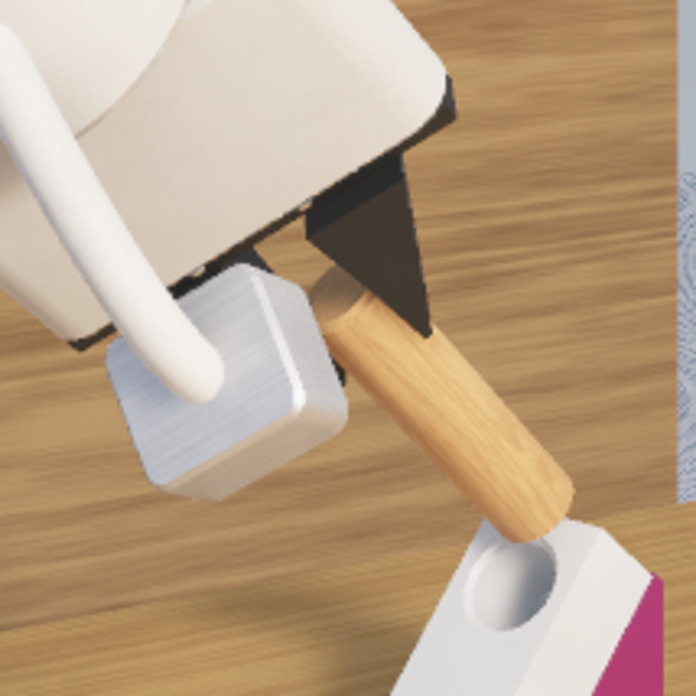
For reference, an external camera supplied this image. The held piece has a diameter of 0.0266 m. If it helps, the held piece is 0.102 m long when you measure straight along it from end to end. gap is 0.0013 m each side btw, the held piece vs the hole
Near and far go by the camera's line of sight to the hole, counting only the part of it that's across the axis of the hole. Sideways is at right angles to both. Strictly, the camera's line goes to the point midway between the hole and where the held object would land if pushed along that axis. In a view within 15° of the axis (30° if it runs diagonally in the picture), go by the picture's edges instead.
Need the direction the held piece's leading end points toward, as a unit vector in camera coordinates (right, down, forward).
[0.53, 0.49, 0.69]
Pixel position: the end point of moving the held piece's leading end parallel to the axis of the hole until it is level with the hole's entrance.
(541,512)
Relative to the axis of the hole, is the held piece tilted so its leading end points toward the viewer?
yes
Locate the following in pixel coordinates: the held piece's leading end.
(538,510)
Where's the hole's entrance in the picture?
(509,583)
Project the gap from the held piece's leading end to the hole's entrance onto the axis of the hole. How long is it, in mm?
1.7 mm
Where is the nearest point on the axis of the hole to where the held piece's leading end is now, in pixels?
(506,580)
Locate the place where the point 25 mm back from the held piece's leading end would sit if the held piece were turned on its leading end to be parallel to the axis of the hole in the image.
(494,469)
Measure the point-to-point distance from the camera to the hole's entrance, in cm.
66.2 cm
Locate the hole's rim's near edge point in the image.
(536,607)
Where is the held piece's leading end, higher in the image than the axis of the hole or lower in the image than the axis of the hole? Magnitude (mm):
22.0 mm higher
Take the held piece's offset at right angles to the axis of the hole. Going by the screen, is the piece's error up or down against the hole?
The error is up on the screen.
